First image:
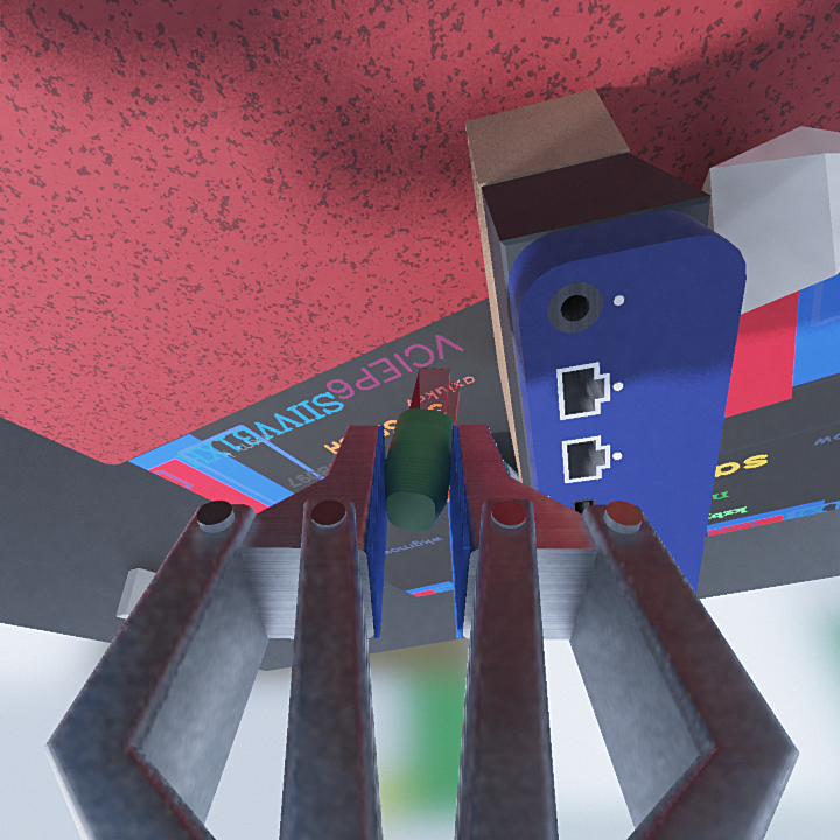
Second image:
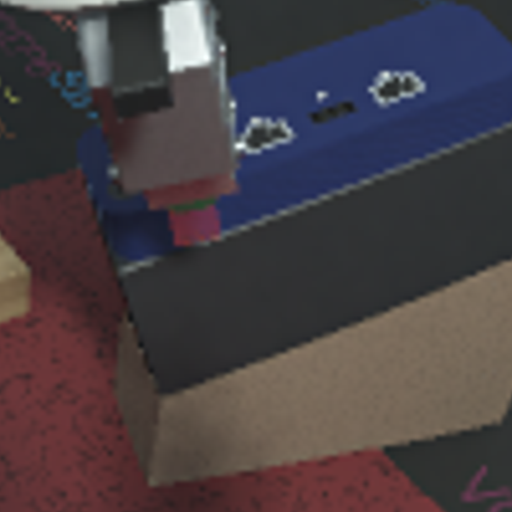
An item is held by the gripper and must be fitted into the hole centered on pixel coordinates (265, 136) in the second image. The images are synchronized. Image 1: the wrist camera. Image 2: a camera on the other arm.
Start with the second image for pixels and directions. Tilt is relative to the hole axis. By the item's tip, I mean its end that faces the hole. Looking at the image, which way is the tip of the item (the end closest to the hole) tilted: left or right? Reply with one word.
left
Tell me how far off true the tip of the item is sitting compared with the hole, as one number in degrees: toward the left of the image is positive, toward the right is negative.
4°
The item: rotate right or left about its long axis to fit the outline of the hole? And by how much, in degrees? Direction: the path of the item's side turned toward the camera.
Right, 13°
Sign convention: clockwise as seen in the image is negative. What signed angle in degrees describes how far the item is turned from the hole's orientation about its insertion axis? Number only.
-13
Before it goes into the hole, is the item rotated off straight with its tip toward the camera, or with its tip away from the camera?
It's rotated with its tip away from the camera.
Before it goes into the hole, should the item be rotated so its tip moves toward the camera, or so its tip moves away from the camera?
It should be rotated so its tip moves toward the camera.
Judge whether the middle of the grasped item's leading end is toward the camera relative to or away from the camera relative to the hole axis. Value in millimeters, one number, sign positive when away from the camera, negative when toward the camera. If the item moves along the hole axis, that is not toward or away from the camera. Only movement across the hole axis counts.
-36.5
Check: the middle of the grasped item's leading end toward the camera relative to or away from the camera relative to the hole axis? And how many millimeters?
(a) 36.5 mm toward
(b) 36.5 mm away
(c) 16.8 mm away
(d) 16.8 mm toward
a
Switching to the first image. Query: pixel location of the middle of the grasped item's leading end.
(434, 389)
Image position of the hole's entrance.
(582, 460)
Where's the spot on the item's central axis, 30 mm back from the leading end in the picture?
(415, 490)
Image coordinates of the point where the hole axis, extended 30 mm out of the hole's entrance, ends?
(617, 557)
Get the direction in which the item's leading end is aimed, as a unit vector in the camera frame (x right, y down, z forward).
[0.15, -0.64, 0.76]
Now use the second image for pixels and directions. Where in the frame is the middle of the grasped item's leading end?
(197, 233)
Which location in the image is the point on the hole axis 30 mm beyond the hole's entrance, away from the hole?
(248, 50)
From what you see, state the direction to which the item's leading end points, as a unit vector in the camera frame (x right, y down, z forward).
[0.11, 0.76, 0.65]
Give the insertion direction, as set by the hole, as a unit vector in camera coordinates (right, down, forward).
[0.18, 0.81, 0.56]
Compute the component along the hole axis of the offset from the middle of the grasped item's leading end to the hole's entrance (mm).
3.3 mm
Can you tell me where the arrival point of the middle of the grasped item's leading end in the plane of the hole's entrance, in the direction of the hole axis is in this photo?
(199, 242)
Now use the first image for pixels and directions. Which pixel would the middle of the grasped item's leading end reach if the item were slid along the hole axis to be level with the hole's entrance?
(434, 381)
